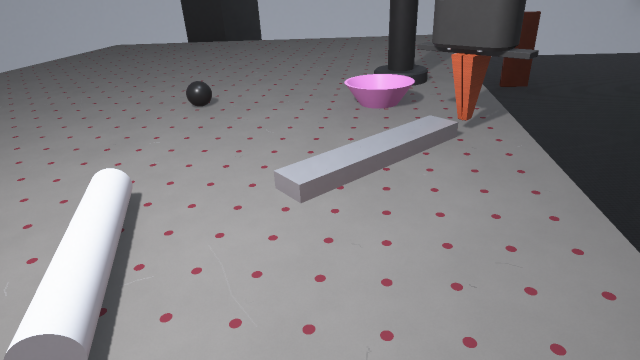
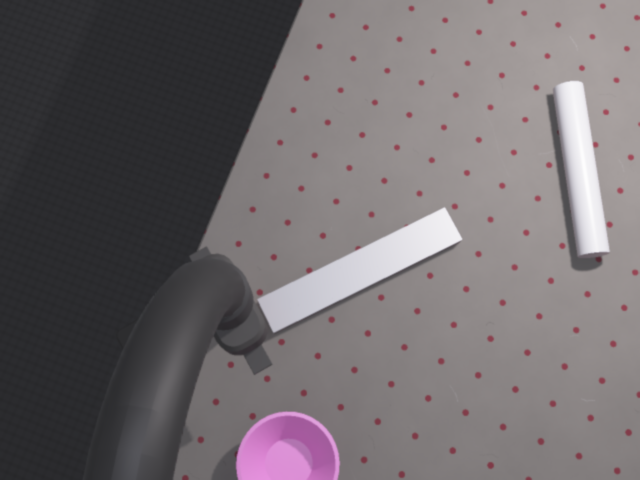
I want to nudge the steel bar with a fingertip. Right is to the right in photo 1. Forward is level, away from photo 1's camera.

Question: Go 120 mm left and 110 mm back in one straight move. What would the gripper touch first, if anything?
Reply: The steel bar
